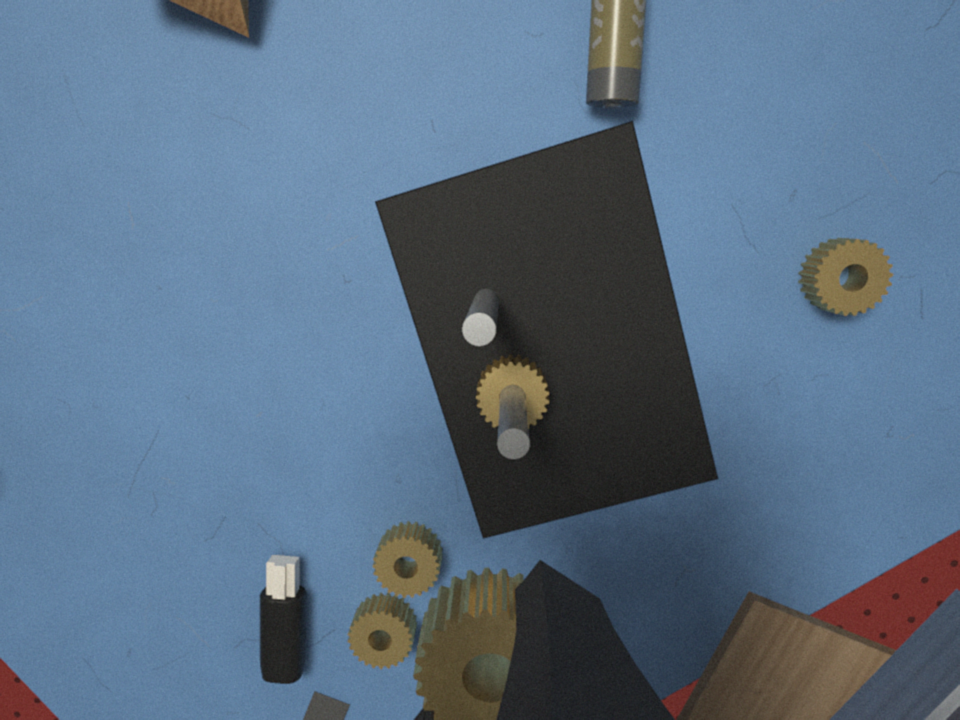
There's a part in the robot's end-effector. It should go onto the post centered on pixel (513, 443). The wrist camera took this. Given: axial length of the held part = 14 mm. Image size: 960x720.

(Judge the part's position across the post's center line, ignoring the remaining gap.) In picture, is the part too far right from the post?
No
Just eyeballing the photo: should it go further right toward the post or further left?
It should go further right.
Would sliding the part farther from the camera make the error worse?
Yes
